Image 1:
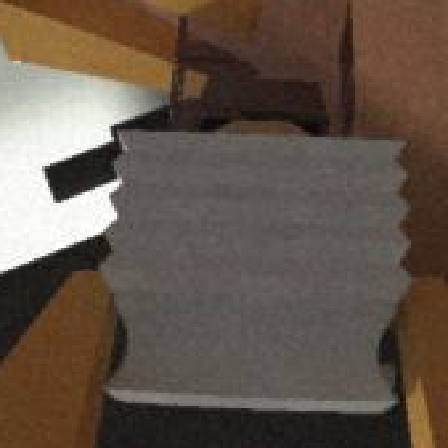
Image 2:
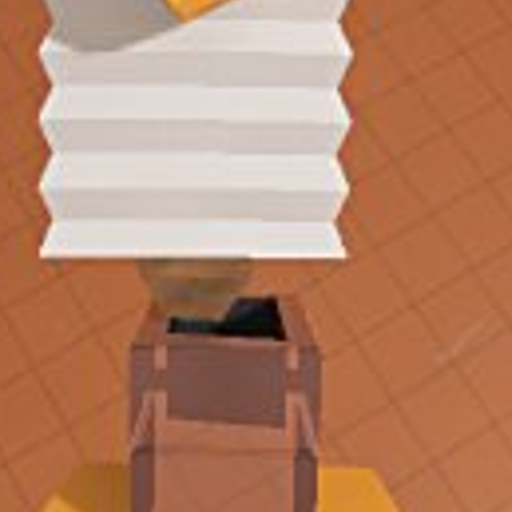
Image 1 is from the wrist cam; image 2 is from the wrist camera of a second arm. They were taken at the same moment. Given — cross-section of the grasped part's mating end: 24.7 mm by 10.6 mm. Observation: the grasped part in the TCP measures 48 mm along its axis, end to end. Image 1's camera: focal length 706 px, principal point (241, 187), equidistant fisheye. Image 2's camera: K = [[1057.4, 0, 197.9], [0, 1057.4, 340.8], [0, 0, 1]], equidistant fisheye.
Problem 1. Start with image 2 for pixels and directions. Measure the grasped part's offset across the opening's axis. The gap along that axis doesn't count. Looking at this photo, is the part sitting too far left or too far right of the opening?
It's sitting too far left.
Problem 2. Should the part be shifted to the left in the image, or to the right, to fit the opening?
It should be shifted to the right.
